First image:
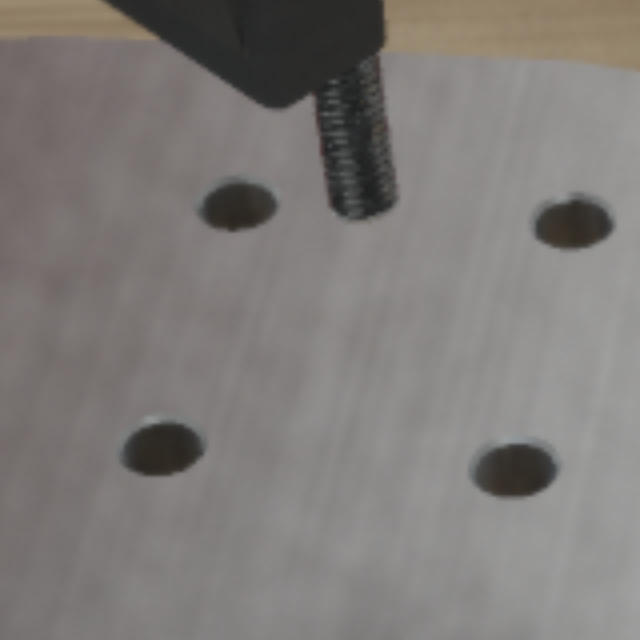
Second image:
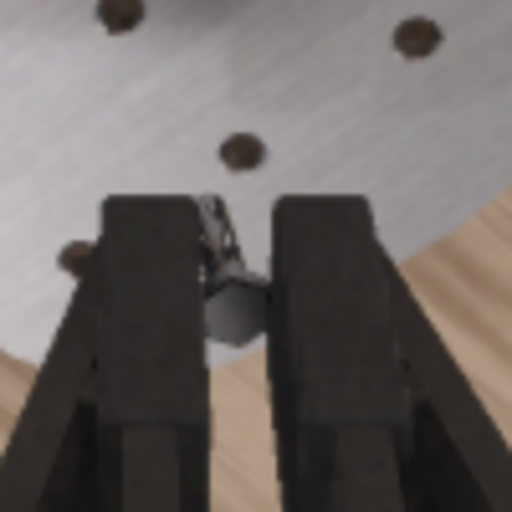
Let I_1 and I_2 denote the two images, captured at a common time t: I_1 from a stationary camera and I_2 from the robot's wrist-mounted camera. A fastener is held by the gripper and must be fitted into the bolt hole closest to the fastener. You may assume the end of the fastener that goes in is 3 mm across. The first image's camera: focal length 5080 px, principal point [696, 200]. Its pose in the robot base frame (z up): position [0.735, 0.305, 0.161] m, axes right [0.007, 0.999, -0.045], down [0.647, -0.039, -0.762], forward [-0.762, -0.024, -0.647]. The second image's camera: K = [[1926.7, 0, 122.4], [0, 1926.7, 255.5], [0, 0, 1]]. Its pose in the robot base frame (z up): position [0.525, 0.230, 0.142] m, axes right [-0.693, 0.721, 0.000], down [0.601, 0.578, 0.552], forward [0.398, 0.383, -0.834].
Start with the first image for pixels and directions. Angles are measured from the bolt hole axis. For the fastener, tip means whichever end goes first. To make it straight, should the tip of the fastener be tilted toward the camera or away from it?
The tip should be tilted 9.0° away from the camera.
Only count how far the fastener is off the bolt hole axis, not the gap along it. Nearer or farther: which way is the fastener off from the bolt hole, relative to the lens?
Farther
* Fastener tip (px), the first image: [364, 205]
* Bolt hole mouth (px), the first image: [515, 466]
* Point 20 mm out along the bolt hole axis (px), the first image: [481, 110]
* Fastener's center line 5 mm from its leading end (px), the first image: [349, 102]
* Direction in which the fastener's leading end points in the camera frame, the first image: [0.09, 0.85, 0.52]
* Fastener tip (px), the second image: [207, 210]
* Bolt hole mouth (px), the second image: [243, 154]
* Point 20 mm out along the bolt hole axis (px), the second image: [257, 299]
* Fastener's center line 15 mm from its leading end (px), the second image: [234, 305]
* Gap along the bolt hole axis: 14.7 mm
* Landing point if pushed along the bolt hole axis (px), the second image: [200, 110]
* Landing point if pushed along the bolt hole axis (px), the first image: [394, 462]
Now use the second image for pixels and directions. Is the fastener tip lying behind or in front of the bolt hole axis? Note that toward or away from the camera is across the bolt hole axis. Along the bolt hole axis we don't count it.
In front
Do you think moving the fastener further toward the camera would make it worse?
Yes
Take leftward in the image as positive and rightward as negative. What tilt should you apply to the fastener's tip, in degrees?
-5.1°
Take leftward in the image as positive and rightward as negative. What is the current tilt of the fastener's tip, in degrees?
5.1°
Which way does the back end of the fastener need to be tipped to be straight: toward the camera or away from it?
The back end needs to be tipped away from the camera.
